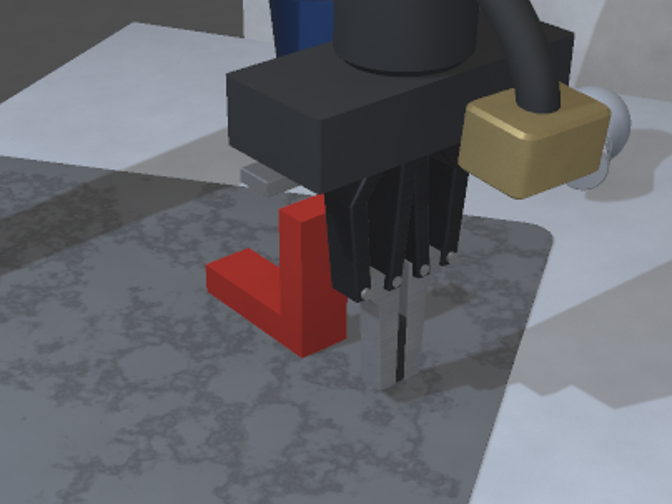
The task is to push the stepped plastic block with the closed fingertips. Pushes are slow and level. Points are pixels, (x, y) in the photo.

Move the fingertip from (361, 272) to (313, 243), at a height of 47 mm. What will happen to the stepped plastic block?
It slides along with almost no turn.
